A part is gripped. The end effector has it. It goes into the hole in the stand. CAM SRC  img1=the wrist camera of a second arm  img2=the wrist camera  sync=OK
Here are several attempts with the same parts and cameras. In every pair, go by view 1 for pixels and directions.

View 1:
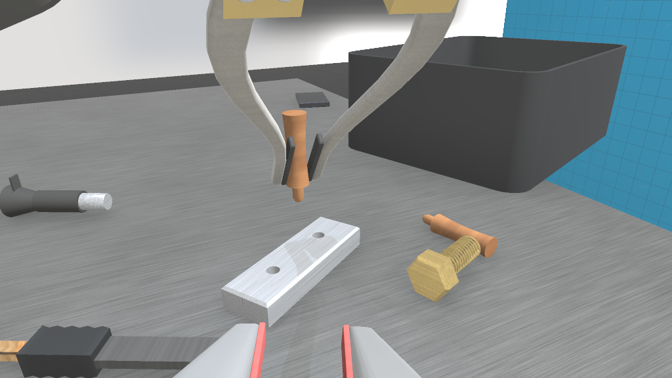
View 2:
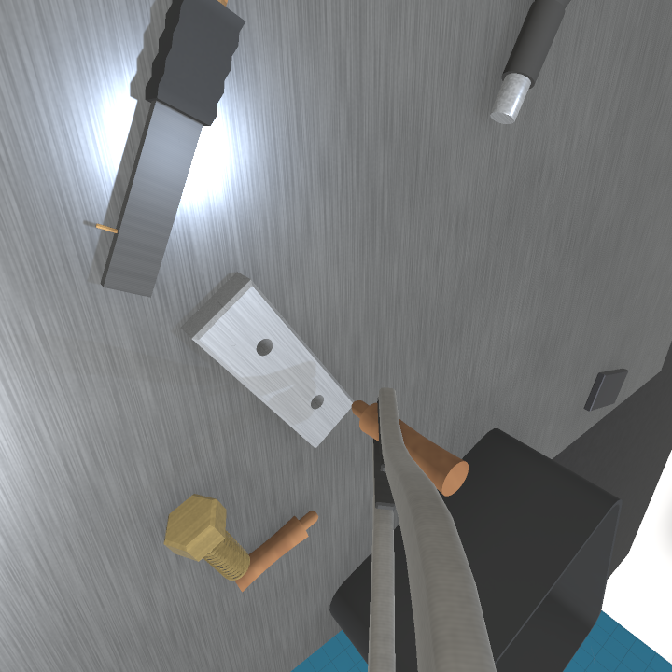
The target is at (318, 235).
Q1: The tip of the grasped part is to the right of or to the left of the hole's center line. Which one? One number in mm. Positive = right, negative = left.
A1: -7.5
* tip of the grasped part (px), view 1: (298, 200)
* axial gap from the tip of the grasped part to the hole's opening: 16.7 mm

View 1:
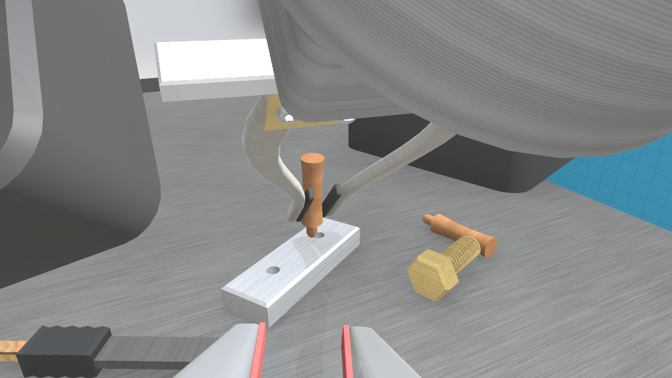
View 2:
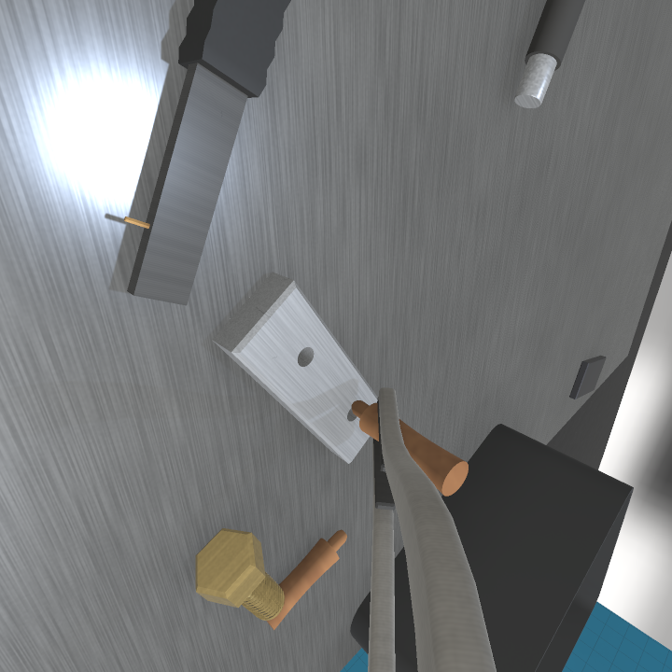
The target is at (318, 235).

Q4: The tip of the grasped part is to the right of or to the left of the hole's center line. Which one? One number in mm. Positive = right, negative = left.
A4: -2.8
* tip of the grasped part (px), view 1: (311, 235)
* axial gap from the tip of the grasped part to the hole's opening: 0.3 mm

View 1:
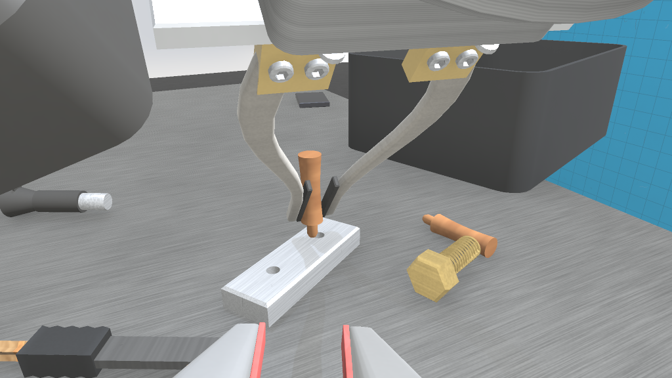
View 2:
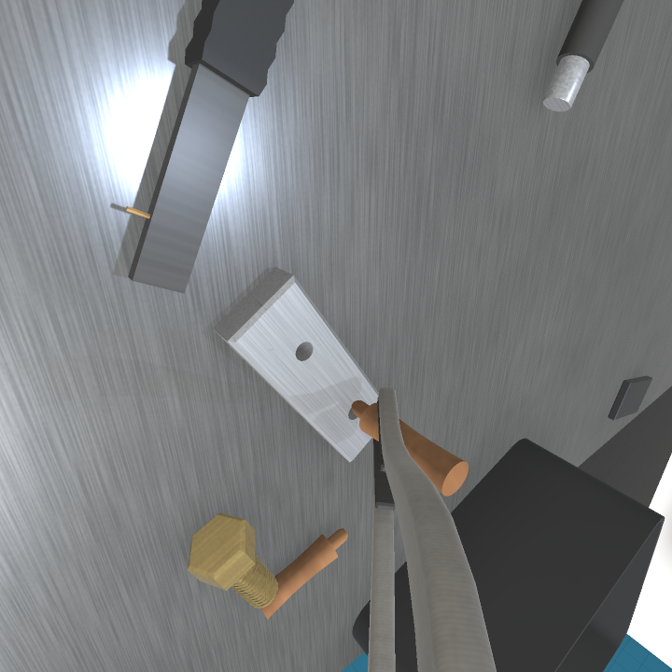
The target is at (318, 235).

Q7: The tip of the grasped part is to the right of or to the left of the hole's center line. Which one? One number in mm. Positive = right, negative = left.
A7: -2.5
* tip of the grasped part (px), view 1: (312, 235)
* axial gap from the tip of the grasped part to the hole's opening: 0.5 mm

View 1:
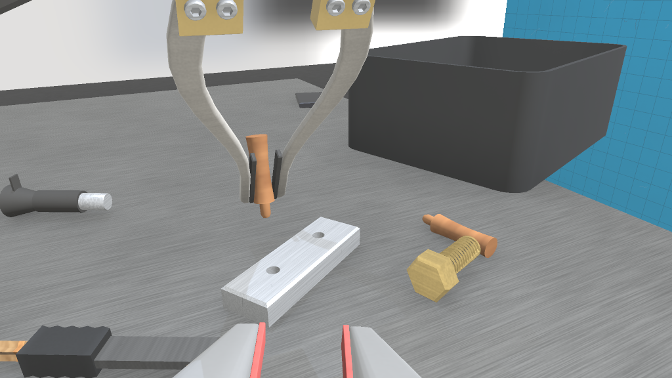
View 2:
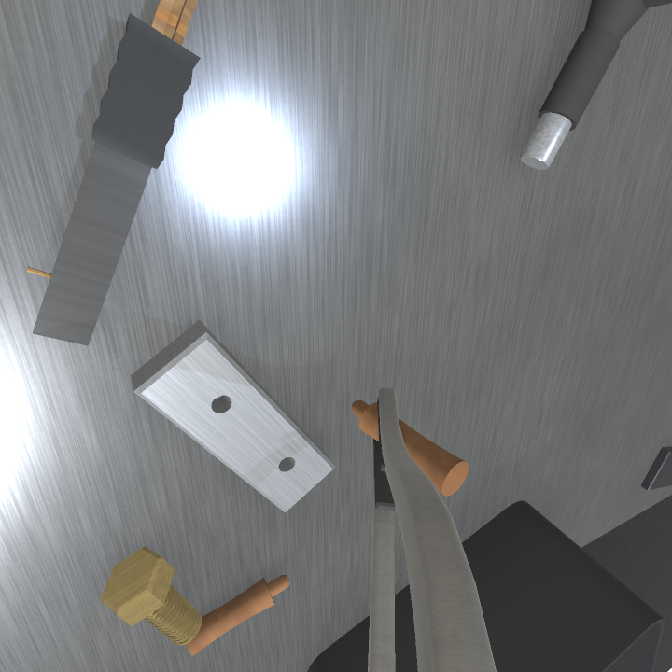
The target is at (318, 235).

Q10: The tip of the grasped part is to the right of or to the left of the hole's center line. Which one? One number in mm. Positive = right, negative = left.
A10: -21.7
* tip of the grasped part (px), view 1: (266, 216)
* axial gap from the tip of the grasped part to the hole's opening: 3.0 mm
